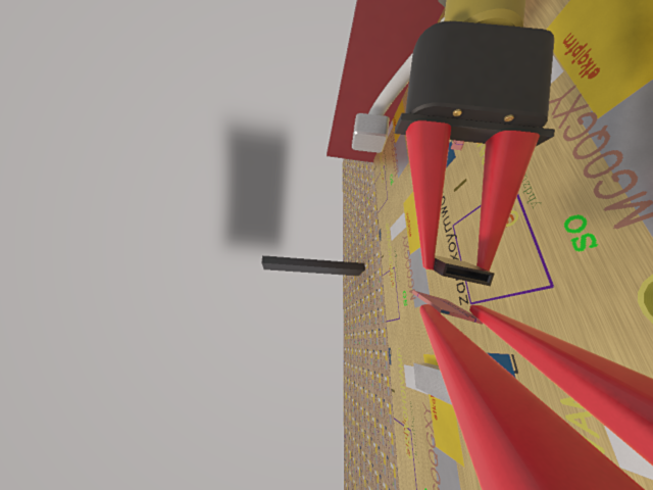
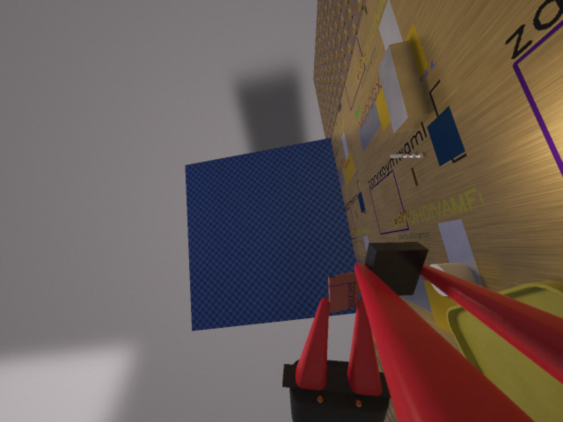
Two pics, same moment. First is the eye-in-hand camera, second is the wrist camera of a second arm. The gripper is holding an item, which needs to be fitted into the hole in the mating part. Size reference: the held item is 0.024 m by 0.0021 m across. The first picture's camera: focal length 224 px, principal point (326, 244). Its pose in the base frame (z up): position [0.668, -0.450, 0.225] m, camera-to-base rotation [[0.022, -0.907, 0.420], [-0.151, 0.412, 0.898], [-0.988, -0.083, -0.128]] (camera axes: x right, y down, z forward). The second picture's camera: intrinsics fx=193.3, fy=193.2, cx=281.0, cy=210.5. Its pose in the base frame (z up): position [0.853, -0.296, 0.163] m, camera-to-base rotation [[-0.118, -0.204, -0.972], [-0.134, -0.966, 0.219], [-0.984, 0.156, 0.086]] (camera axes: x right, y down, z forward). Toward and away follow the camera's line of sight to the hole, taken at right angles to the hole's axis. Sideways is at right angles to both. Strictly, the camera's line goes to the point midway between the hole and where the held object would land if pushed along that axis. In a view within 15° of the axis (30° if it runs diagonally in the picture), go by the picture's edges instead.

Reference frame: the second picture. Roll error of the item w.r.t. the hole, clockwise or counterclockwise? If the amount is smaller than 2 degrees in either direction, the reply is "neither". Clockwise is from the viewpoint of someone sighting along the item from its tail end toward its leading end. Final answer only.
Clockwise
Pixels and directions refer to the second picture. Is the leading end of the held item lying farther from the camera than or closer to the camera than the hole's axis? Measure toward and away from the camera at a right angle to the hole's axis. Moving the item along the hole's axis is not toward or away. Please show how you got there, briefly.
The second picture: leading end at (344, 274), hole at (385, 290)
The first picture: leading end at (429, 296), hole at (468, 274)
Let g be the gap along the axis, d the offset away from the second picture's camera, and s the offset to the right in the second picture
s ≈ -27.0 mm
In the second picture it looks 0.0 mm out along the axis: 0.79 g - 0.61 d - 0.07 s = 0.0
In the first picture it looks -11.6 mm out along the axis: 0.52 g + 0.63 d + 0.57 s = -11.6
Solving: g = 1.4 mm, d = 4.9 mm
So: Farther
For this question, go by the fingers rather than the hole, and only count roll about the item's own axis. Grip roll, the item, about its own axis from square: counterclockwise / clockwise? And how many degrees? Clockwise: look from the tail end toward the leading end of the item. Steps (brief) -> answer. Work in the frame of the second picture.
Across its leading end, its midline runs from (328, 277) to (359, 271)
Square in the fingers, that would run from (327, 274) to (361, 273)
So it's rolled about 16° clockwise
So: 16 degrees clockwise
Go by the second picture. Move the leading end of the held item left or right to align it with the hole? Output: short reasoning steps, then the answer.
Leading end at (344, 274), hole at (385, 290)
Gap along the axis ≈ 1.5 mm
Pushed straight in, it lands at (344, 272)
Its miss has a component of 44.2 px left
Scale that way ≈ 1.63 px/mm
Offset = 44.2 / 1.63 = 27.1 mm
So: Right
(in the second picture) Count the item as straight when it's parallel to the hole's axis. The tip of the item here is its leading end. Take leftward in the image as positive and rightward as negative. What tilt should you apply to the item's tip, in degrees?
-8°
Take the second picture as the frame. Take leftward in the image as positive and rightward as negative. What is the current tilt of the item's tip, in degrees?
8°
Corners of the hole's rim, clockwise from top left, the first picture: (448, 267), (490, 275), (487, 282), (446, 273)
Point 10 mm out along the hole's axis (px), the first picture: (477, 279)
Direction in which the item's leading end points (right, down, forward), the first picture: [-0.05, -0.10, 0.99]
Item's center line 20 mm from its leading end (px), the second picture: (344, 296)
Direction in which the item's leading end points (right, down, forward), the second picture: [-0.11, -0.95, -0.31]
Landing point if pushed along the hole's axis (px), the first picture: (428, 295)
